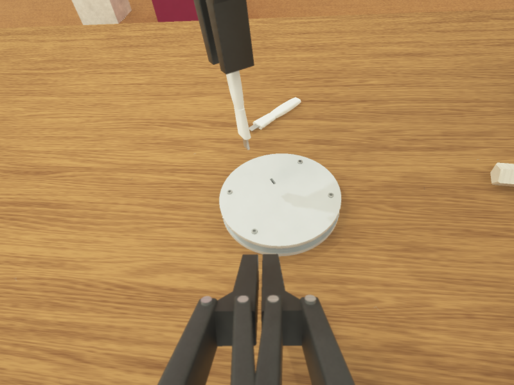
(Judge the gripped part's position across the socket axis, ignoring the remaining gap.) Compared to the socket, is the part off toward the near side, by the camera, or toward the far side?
Toward the near side, 6 mm.
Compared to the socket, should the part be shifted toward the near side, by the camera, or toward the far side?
Toward the far side, 6 mm.
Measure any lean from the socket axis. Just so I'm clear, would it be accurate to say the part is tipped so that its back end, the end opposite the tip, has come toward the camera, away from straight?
No
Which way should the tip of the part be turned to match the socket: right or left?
Left
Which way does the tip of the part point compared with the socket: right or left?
Right
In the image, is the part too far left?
Yes
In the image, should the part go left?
No
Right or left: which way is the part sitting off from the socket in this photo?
left
